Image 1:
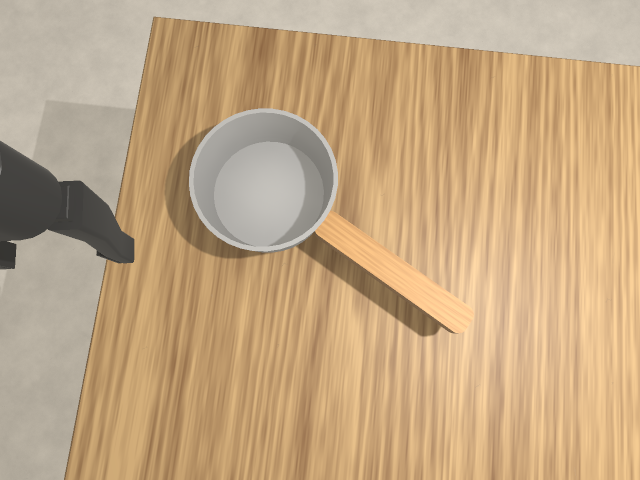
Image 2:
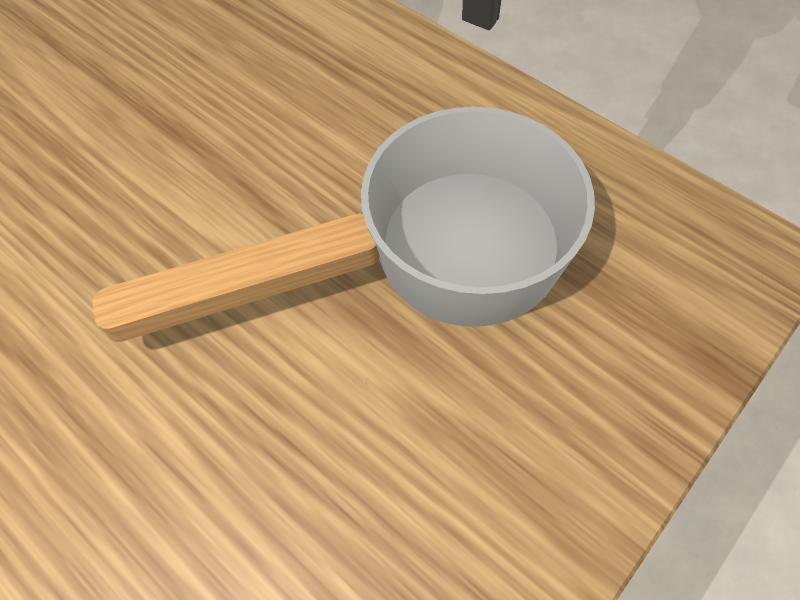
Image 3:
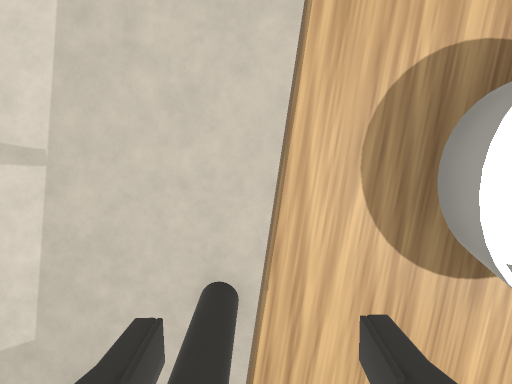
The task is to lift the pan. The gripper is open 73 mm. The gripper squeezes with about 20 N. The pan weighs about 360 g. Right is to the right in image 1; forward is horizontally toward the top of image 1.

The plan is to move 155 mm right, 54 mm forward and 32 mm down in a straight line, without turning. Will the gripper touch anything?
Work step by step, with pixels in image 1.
Path of the gripper's tip: (67, 253) to (288, 193)
Height above the table: 57 mm to 24 mm
After 54 mm, a finger hits the pan at (201, 219).
Answer: Yes
